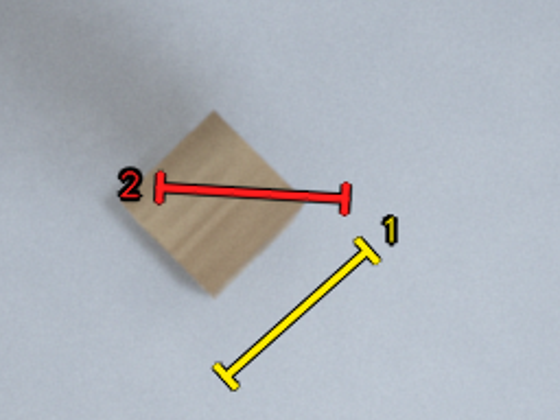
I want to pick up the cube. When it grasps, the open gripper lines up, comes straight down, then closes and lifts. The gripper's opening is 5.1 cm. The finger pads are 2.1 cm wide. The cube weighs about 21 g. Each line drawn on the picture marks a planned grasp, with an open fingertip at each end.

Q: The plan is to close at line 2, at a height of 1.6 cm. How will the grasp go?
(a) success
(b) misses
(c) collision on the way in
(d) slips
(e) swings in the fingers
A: c
